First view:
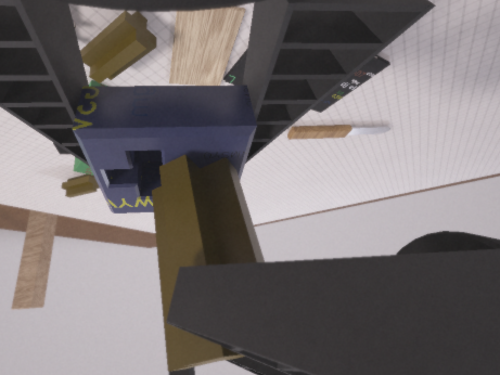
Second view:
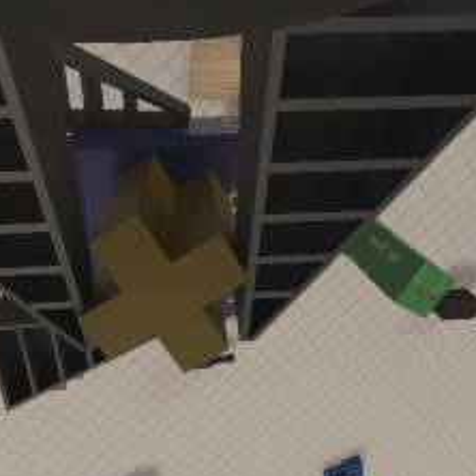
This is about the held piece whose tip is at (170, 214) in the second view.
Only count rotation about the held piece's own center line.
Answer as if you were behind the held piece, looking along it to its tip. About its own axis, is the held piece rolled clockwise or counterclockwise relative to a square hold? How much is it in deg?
30° counterclockwise
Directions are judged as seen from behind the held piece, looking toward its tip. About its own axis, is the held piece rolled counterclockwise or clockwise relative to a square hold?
Counterclockwise
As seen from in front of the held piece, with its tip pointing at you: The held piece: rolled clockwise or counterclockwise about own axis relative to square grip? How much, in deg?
30° clockwise
